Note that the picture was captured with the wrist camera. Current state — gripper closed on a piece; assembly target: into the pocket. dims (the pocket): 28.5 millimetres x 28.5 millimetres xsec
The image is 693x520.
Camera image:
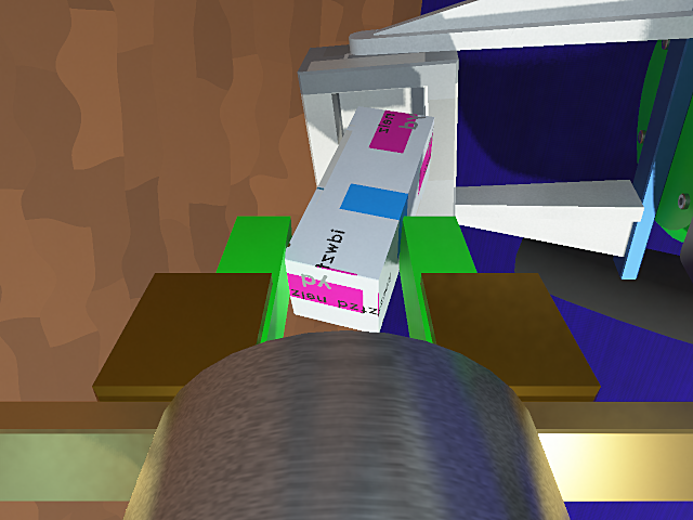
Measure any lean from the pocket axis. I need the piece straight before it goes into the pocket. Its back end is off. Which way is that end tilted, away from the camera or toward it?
Away from the camera.

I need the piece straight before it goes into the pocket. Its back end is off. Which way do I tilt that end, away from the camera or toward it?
Toward the camera.

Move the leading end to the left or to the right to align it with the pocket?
left

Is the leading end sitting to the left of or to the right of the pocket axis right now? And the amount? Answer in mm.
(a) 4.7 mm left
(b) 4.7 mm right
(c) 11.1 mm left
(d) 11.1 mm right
b

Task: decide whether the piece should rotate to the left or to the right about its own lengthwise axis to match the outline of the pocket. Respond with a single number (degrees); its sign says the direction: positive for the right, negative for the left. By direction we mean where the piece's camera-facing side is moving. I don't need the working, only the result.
-6

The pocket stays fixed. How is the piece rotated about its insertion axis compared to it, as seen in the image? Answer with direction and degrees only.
clockwise 6 degrees

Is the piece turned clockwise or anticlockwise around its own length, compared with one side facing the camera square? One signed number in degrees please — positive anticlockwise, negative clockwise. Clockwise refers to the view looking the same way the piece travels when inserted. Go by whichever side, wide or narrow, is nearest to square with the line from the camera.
+16

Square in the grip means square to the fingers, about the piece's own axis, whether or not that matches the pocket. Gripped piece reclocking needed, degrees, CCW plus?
-3°

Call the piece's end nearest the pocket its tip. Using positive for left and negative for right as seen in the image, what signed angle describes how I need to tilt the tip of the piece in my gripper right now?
11°

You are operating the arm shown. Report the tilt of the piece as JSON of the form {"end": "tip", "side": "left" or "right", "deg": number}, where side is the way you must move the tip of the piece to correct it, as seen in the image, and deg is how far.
{"end": "tip", "side": "left", "deg": 11}
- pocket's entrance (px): [380, 134]
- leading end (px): [395, 142]
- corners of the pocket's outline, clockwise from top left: [331, 93], [424, 86], [426, 171], [342, 175]
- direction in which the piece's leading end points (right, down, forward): [0.30, -0.75, 0.59]
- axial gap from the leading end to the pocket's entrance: 6.5 mm
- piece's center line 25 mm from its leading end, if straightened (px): [392, 183]
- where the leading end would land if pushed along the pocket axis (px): [395, 133]
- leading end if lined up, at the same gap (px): [379, 143]
